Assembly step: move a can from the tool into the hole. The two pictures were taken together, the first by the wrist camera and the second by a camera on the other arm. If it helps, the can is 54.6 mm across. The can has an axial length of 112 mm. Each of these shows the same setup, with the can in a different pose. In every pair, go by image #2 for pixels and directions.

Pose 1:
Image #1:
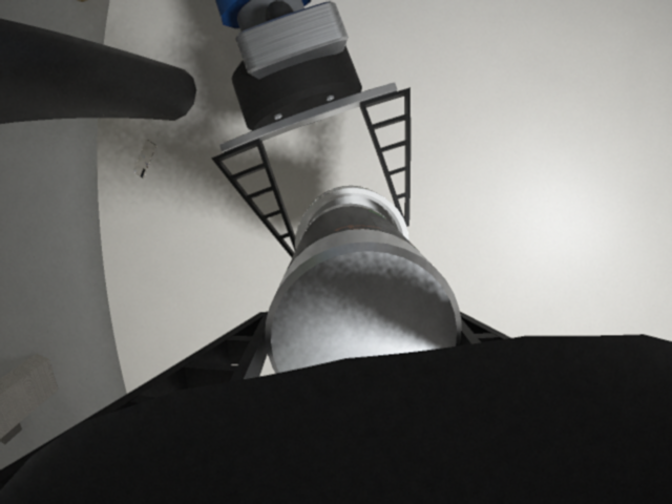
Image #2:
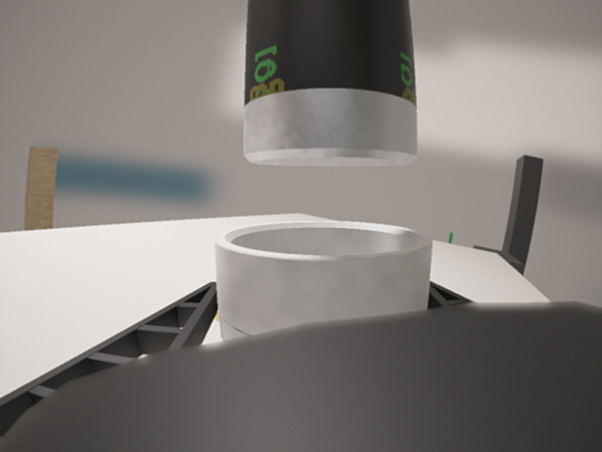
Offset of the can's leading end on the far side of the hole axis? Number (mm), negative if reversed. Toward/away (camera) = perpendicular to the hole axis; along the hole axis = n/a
-1
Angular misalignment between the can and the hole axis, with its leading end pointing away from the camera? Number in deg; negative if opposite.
0
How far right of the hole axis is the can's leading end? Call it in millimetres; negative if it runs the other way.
2

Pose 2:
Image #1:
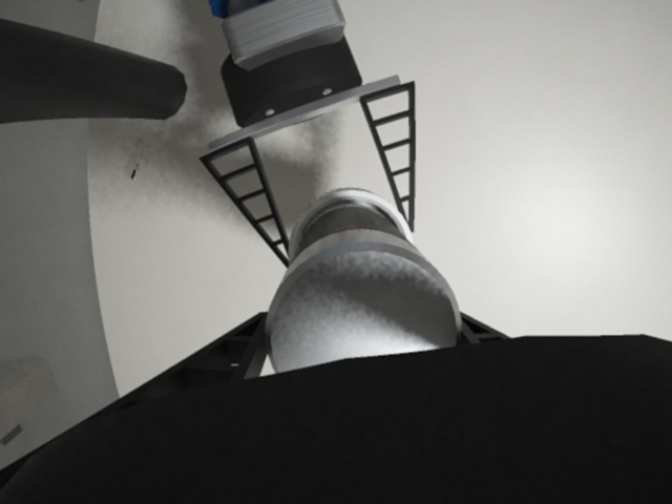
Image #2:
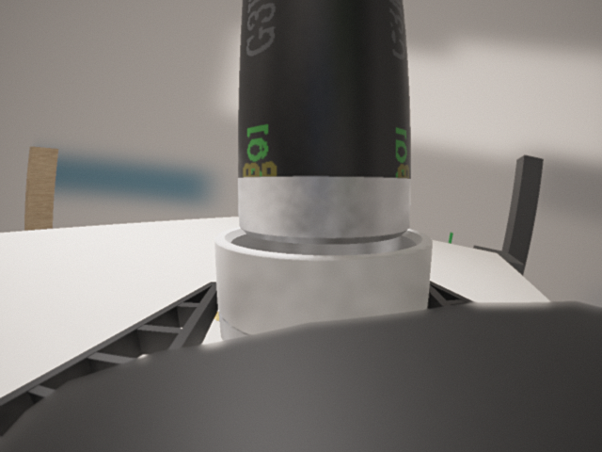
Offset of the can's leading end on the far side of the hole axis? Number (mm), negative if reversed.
-1
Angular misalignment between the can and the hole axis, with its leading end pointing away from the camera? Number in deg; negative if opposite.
0
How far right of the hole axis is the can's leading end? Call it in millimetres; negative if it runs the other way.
0

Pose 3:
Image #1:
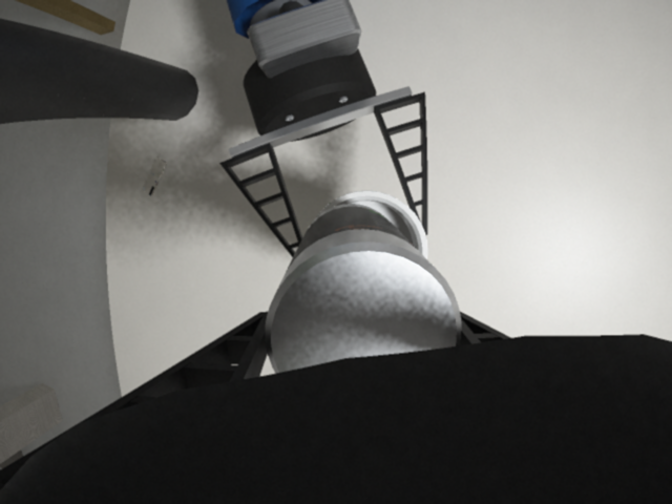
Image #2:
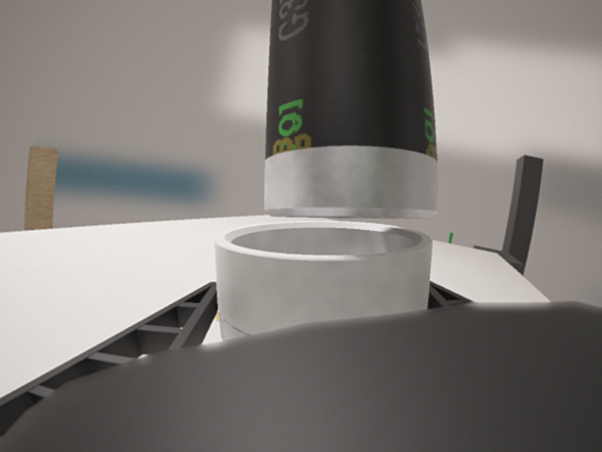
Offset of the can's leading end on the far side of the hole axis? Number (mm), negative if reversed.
-3
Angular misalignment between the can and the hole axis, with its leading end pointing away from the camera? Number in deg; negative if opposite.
-7
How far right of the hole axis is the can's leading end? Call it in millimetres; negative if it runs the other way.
9

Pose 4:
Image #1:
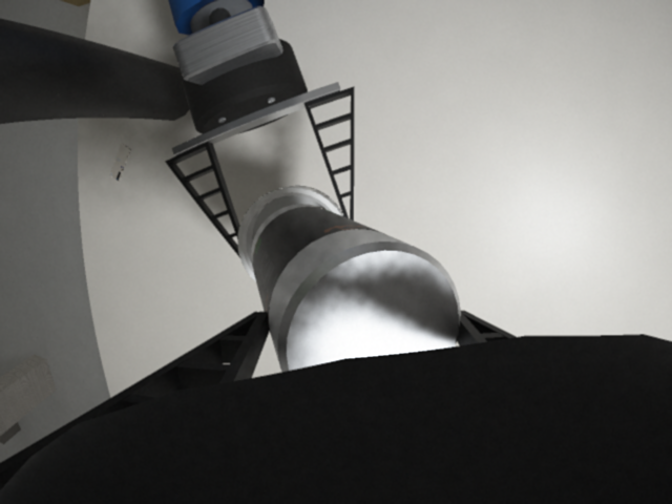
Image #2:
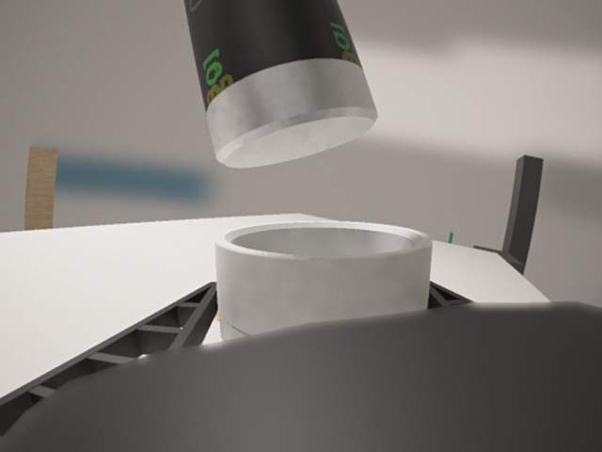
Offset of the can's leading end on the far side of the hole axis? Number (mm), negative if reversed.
2
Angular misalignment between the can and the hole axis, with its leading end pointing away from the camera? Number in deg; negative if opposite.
-5
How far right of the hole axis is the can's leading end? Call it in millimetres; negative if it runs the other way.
-8
